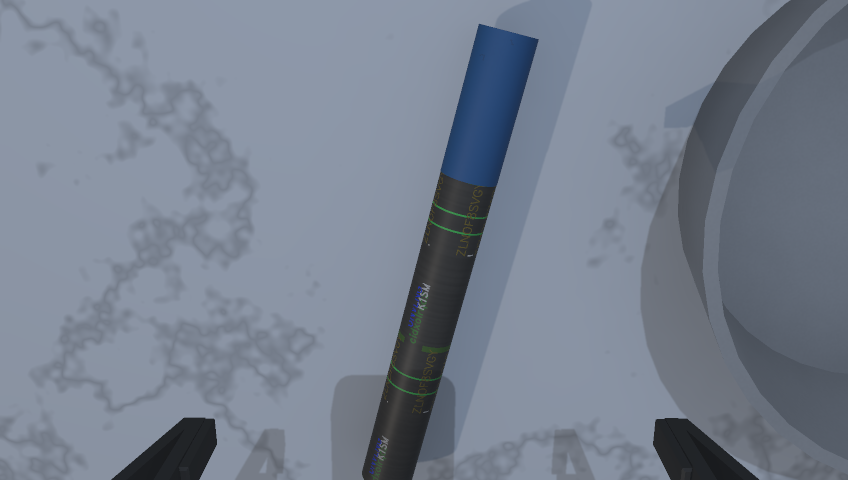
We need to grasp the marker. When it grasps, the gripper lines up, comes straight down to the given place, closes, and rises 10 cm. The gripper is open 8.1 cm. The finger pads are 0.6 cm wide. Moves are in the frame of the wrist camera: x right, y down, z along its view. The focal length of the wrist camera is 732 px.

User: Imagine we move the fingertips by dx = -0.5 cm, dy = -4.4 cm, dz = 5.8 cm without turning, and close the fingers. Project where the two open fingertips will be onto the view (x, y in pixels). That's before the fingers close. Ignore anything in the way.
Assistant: (260, 206) and (566, 205)

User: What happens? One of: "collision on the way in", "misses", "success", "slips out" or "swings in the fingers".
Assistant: misses

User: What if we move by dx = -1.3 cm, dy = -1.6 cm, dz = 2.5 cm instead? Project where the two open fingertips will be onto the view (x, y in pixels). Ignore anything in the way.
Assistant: (190, 327) and (557, 327)

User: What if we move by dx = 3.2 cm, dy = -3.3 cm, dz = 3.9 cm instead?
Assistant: (394, 250) and (734, 250)

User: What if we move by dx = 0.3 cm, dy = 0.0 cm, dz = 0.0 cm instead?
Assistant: (232, 430) and (669, 431)

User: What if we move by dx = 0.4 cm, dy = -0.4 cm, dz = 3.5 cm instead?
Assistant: (277, 372) and (624, 373)

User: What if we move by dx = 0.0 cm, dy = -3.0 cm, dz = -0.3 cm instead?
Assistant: (212, 270) and (658, 269)

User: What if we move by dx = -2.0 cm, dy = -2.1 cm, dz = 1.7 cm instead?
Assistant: (142, 311) and (530, 311)

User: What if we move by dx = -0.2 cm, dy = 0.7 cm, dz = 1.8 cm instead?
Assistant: (232, 442) and (618, 442)
